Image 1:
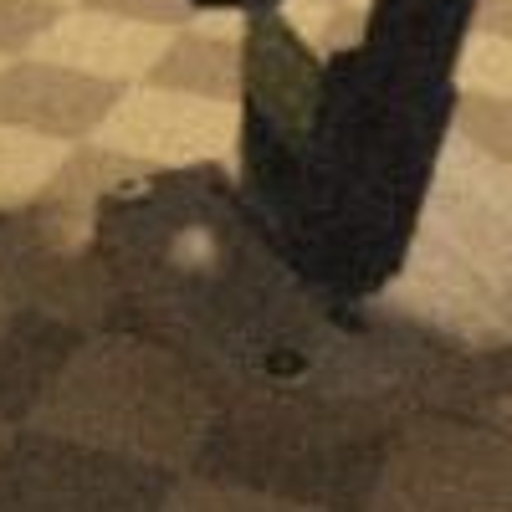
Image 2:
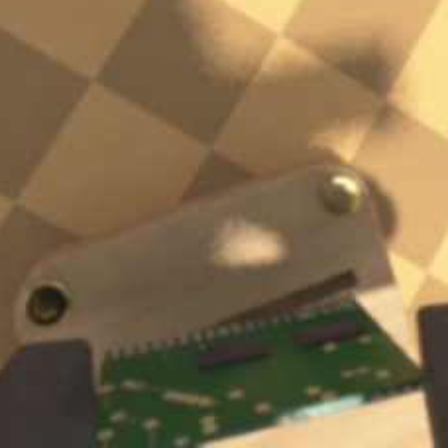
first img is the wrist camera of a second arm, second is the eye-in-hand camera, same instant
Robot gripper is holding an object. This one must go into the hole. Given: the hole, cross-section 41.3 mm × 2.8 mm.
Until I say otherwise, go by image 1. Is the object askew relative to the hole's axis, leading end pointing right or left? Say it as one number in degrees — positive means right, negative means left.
2
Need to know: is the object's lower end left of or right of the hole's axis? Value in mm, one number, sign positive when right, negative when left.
0.0
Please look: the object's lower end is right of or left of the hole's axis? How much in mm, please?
0.0 mm
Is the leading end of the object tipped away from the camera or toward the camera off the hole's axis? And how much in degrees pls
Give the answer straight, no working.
toward, 2 degrees
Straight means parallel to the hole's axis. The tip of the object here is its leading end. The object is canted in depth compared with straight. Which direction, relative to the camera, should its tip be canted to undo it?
Away from the camera
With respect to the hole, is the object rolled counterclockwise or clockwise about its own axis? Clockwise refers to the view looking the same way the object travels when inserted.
clockwise
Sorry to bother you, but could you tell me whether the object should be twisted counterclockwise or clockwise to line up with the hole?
Counterclockwise
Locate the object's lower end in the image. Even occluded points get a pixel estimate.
[285, 246]
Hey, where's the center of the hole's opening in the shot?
[284, 252]
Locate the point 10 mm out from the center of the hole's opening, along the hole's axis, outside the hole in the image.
[289, 190]
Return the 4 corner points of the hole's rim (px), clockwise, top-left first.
[207, 183], [224, 179], [371, 330], [353, 335]
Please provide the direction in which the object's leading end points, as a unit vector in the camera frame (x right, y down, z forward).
[-0.04, 0.92, 0.40]
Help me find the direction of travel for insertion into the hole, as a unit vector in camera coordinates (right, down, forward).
[-0.07, 0.90, 0.43]
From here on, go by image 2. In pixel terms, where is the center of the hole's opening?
[234, 326]
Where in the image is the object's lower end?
[234, 328]
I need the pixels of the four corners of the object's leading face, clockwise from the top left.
[102, 350], [355, 298], [356, 308], [103, 361]
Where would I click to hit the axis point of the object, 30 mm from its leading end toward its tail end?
[268, 413]
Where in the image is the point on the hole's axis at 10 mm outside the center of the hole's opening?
[240, 350]
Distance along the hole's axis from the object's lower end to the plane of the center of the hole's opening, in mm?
1.0 mm
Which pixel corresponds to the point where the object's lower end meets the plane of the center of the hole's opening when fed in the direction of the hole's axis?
[234, 326]
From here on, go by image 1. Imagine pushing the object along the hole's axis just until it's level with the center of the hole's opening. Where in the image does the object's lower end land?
[285, 252]
